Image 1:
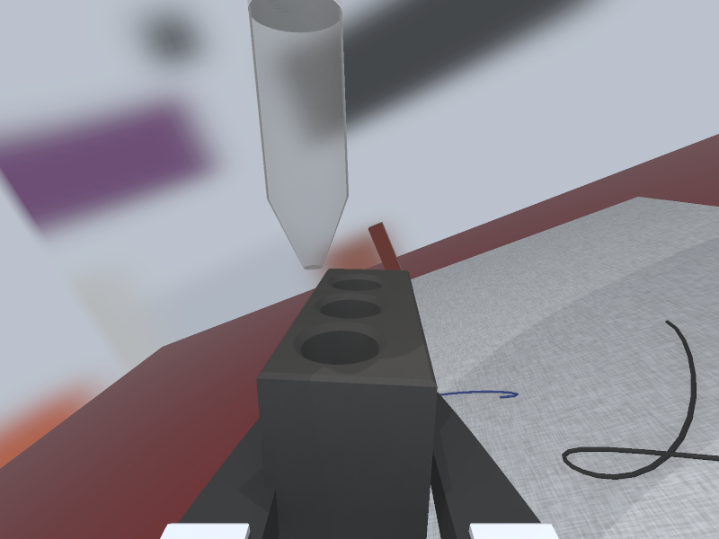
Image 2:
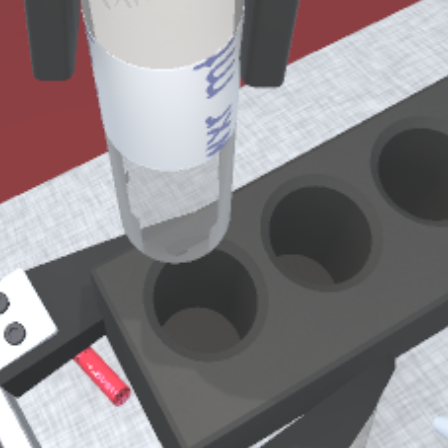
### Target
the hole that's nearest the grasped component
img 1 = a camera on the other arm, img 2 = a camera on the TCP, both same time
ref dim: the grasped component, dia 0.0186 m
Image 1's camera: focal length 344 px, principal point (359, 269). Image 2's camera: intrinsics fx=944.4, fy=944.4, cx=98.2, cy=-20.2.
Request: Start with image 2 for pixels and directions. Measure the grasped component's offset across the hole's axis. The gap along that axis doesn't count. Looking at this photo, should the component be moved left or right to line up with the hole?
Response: It should be moved right.

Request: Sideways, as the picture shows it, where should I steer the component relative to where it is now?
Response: Further right

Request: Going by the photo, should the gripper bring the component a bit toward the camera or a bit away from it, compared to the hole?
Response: A bit toward the camera, 3.2 mm.

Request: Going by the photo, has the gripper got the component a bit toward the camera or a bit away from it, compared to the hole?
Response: A bit away from the camera, 3.2 mm.

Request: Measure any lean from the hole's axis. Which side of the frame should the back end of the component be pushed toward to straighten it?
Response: Right

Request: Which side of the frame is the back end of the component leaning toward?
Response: Left
